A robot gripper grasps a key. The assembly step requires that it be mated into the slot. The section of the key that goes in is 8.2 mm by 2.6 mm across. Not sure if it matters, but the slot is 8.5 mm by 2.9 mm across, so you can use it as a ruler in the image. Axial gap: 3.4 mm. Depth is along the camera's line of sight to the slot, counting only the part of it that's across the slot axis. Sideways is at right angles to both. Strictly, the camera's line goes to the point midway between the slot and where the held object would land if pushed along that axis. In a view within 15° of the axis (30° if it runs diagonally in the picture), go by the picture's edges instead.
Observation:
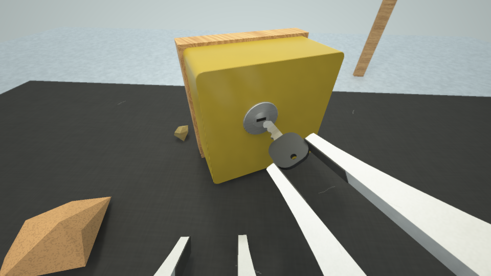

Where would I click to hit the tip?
(265, 122)
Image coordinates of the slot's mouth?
(261, 119)
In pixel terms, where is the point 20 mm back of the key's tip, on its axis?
(278, 138)
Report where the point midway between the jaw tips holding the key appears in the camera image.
(291, 155)
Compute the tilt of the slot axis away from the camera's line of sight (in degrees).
45
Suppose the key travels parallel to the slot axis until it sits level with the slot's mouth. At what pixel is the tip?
(263, 120)
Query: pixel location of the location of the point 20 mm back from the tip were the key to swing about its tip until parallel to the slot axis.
(278, 138)
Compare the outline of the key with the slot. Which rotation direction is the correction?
Clockwise
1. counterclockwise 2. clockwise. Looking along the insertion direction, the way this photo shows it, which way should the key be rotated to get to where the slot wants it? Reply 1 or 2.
2
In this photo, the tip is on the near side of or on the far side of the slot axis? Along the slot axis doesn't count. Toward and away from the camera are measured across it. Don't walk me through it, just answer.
far side
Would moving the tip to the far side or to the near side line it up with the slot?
near side
